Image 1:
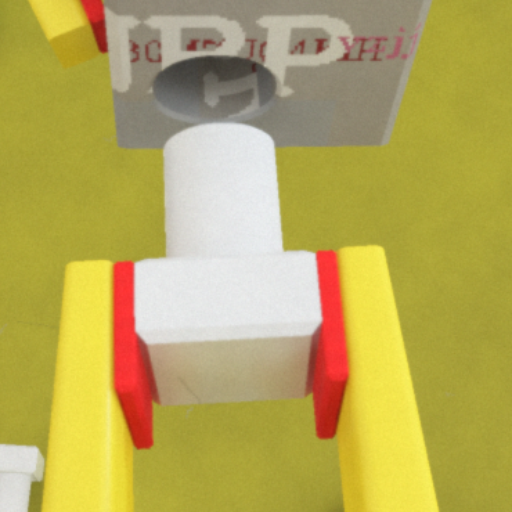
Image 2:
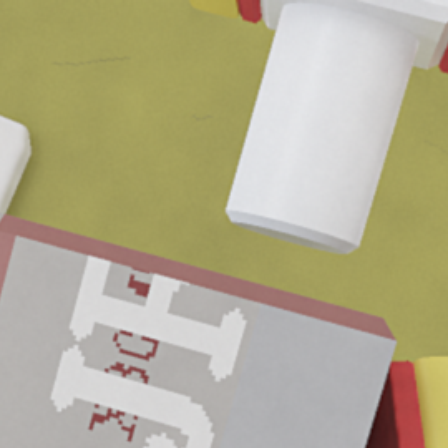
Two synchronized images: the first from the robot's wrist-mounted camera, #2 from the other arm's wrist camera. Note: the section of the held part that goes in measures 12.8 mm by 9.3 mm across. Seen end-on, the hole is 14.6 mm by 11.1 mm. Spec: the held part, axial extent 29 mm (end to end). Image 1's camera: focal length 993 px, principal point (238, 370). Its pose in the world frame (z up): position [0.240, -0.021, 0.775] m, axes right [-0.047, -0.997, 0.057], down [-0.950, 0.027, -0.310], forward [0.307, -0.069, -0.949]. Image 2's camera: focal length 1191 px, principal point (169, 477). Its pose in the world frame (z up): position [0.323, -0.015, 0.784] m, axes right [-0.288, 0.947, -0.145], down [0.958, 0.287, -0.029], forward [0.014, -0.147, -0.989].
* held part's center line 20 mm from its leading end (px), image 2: (351, 22)
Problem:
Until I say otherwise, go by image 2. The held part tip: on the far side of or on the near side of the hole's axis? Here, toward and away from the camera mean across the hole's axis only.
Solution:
far side
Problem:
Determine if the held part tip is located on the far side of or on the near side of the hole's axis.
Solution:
far side
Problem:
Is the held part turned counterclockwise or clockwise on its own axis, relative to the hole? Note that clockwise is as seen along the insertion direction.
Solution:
counterclockwise
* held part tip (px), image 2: (289, 238)
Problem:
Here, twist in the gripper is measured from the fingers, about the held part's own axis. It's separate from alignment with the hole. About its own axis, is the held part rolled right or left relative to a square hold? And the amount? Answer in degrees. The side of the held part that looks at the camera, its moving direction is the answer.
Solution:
0°
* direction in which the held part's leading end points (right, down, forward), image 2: [-0.27, 0.95, 0.12]
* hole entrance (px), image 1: (215, 91)
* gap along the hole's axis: 5.9 mm
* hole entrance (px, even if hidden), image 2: (271, 299)
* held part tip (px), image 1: (218, 143)
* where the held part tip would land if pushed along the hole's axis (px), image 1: (216, 102)
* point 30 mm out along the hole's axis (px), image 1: (227, 321)
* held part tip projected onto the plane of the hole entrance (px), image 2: (271, 300)
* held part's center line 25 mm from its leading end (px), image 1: (229, 337)
